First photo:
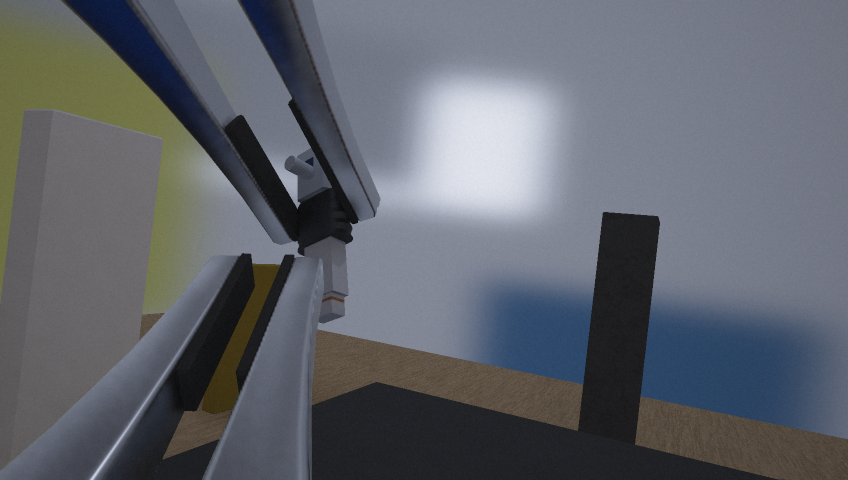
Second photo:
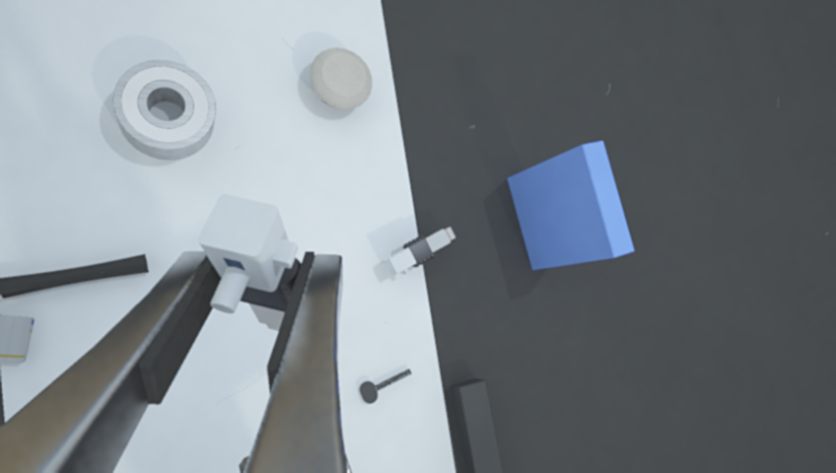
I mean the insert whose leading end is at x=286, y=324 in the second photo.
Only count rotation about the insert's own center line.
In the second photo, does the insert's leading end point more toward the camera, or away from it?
Away
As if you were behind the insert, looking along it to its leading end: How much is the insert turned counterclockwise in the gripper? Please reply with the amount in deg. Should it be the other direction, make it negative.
-13.0
